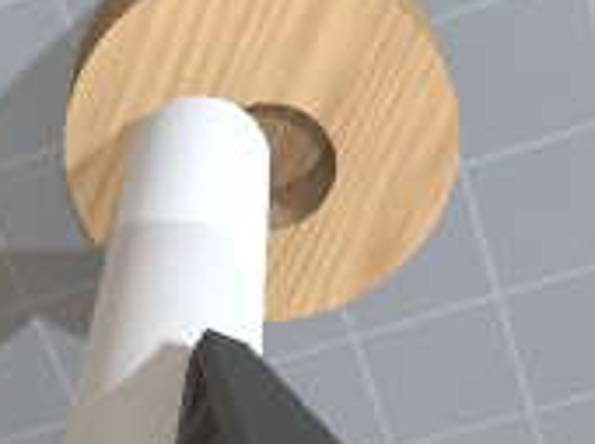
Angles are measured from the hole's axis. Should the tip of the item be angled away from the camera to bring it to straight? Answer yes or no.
no

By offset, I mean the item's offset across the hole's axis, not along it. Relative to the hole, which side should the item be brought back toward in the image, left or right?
Right

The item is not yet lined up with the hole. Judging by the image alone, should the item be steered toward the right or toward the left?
Toward the right

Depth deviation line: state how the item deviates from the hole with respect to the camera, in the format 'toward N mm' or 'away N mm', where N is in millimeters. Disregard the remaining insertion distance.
toward 4 mm

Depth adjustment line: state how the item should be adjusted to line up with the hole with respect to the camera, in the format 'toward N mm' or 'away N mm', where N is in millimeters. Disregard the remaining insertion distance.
away 4 mm

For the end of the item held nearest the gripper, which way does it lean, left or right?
left
